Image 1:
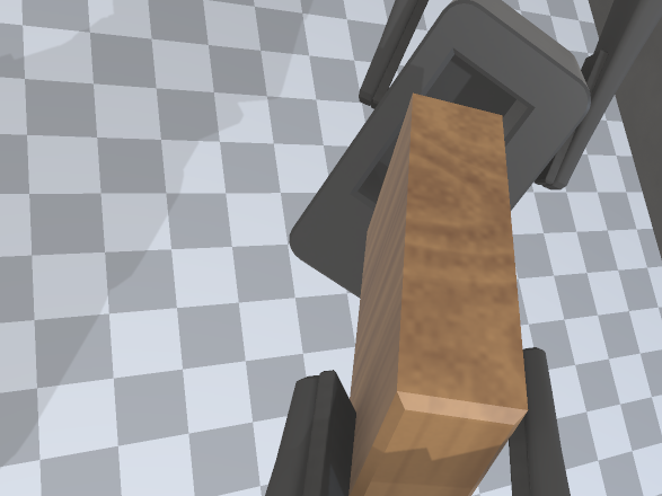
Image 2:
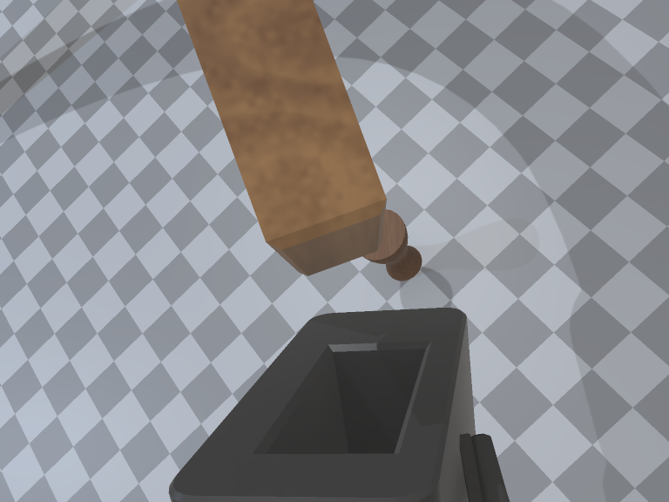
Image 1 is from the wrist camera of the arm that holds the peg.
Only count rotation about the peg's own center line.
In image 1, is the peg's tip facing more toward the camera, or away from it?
Away

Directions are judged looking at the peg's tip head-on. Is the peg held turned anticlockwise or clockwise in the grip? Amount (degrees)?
Anticlockwise, 27°

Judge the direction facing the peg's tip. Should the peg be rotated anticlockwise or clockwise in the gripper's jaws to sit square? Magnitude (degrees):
Clockwise, 27°

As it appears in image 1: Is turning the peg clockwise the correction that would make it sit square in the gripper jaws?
No

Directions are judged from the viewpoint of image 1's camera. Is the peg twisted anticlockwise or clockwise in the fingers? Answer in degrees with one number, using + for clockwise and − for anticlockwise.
27
